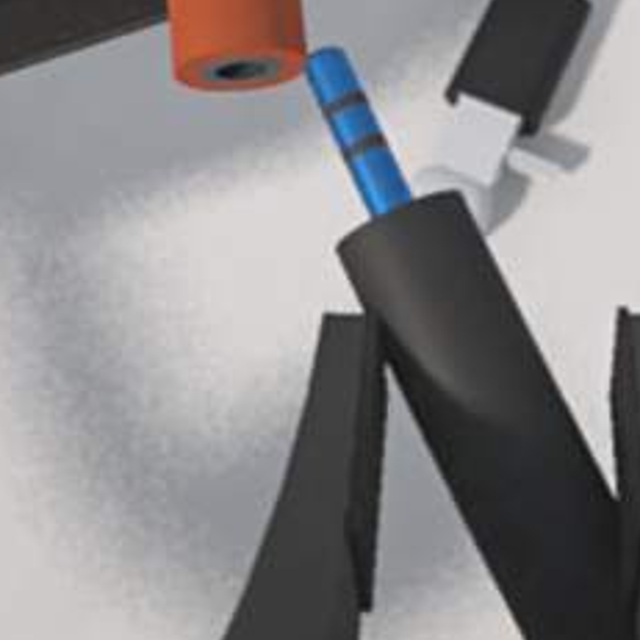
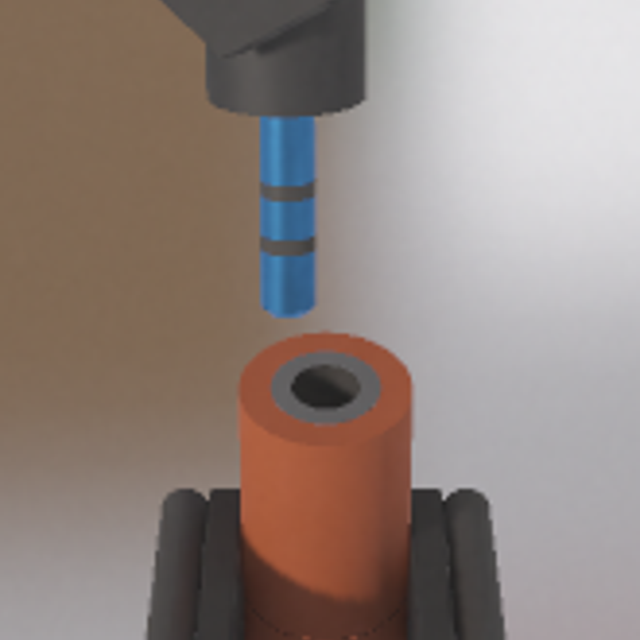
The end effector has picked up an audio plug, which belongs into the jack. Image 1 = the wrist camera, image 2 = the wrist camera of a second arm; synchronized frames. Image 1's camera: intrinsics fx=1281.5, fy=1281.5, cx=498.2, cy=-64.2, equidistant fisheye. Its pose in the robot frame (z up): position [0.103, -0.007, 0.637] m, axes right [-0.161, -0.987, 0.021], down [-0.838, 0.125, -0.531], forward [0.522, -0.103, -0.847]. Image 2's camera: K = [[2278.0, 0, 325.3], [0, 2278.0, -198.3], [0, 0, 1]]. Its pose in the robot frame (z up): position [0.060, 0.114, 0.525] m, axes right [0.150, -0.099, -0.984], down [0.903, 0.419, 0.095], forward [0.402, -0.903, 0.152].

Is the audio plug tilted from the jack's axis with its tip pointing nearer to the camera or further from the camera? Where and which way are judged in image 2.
nearer
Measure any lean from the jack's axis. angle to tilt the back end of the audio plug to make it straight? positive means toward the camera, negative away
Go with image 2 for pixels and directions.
+17°
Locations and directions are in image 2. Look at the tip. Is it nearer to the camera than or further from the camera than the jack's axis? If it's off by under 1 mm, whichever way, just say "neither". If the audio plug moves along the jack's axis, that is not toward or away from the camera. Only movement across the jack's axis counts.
further
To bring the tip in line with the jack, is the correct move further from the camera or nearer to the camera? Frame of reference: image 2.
nearer
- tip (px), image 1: [321, 54]
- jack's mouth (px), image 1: [241, 70]
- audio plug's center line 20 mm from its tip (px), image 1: [434, 297]
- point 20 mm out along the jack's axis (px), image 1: [269, 330]
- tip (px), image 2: [288, 311]
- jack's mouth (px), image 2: [325, 387]
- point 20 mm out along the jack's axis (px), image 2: [325, 105]
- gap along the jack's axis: 0.5 mm
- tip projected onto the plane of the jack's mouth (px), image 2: [288, 318]
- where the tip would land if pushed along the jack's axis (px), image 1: [320, 47]
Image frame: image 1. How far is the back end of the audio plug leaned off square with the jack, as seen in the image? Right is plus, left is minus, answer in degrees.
17°
